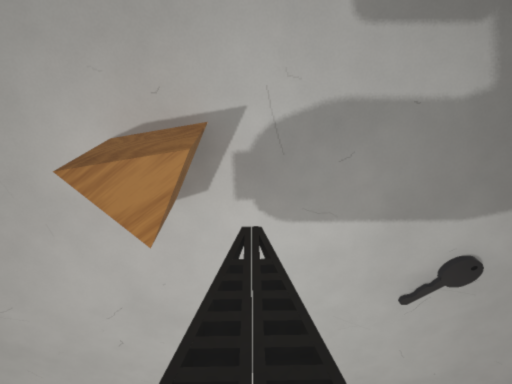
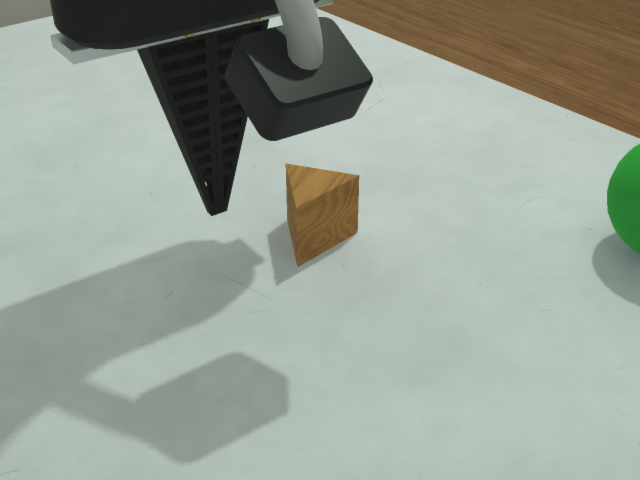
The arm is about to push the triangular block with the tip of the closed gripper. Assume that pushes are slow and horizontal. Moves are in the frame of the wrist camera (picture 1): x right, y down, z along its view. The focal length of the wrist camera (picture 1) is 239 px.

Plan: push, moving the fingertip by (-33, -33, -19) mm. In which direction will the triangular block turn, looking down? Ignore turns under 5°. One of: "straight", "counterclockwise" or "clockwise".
counterclockwise
